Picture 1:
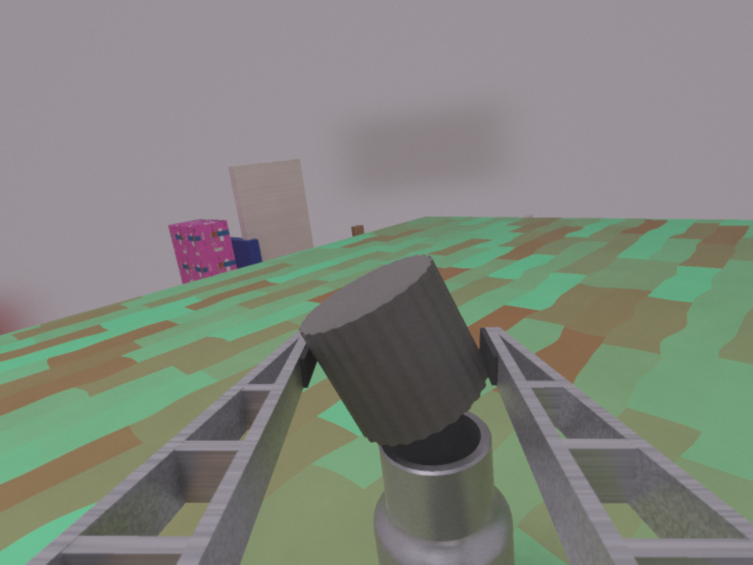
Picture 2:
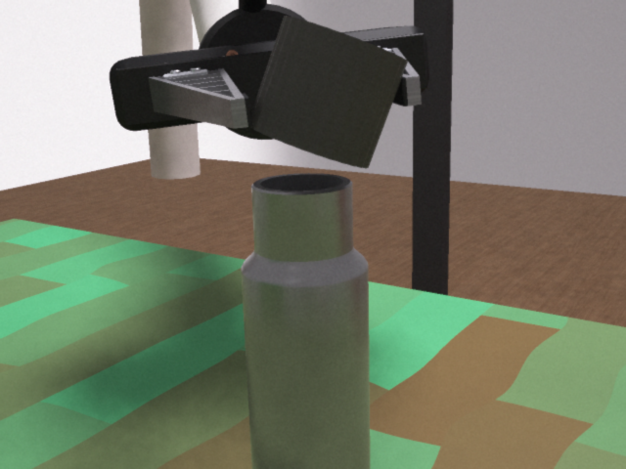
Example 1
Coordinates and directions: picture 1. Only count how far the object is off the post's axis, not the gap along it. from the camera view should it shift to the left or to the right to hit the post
to the right
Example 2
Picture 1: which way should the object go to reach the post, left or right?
right
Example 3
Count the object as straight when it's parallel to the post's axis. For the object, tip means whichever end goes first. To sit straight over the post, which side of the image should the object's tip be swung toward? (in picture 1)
Left
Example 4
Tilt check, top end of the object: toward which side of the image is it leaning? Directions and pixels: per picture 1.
Left
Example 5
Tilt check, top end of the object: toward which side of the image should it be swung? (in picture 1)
Right
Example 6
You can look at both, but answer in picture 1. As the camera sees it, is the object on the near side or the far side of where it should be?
the far side
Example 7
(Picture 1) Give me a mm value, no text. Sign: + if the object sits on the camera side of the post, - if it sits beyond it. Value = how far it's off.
-1.8
